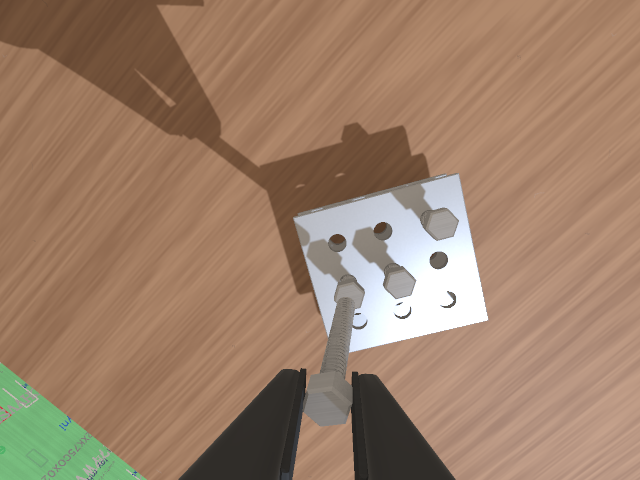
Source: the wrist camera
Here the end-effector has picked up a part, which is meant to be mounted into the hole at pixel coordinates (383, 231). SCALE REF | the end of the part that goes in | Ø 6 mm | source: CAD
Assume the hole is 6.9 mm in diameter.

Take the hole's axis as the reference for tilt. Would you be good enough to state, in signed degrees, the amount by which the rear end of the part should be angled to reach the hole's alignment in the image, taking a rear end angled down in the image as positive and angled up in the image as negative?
-8°

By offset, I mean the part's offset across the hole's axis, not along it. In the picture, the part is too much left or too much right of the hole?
Too much left

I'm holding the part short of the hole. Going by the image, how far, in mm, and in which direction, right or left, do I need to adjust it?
14 mm, right

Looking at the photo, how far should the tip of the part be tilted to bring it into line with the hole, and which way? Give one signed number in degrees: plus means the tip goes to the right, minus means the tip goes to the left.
-6°

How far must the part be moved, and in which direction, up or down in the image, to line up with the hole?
20 mm up

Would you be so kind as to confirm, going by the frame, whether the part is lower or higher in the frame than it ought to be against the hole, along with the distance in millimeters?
Lower, 20 mm
